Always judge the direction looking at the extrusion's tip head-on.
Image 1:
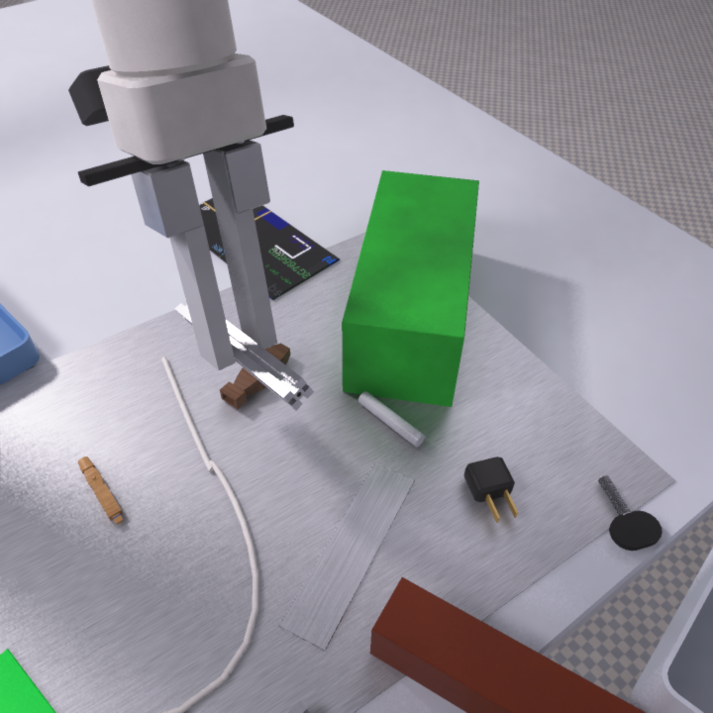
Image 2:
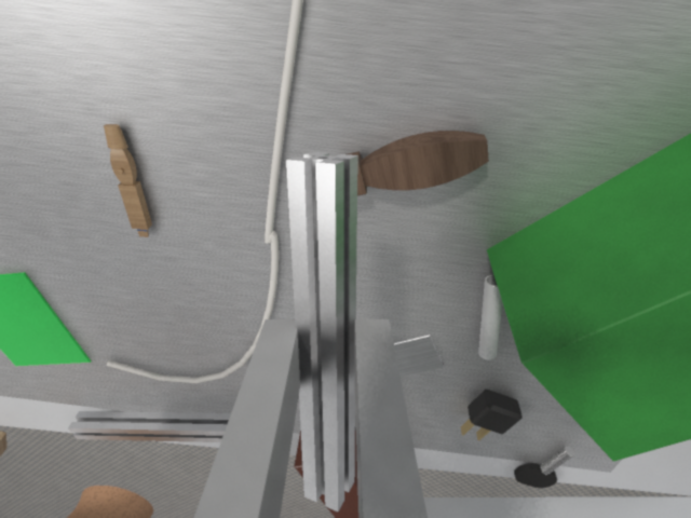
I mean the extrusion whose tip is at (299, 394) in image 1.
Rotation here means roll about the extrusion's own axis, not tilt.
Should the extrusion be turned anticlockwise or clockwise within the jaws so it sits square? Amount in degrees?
26 degrees clockwise

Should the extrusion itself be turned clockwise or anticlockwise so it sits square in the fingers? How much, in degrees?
26 degrees clockwise
